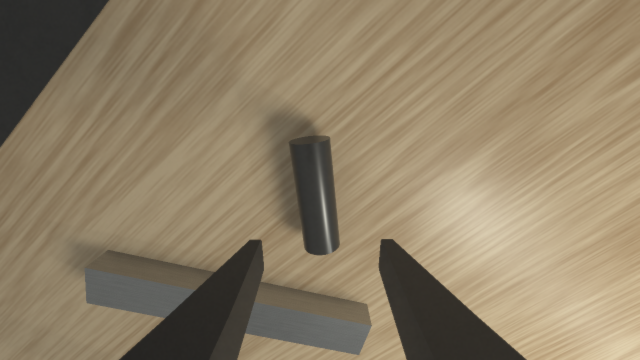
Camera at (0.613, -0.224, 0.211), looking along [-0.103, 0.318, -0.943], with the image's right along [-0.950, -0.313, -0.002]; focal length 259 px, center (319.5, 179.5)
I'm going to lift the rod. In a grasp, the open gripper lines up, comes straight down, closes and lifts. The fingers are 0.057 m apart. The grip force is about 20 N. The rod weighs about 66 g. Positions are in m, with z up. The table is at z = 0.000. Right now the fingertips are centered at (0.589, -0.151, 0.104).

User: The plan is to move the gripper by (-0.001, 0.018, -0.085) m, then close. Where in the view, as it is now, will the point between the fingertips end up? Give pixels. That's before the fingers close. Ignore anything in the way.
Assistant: (315, 209)

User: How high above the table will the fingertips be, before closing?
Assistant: 0.019 m

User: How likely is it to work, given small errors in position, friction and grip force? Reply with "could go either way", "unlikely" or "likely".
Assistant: likely
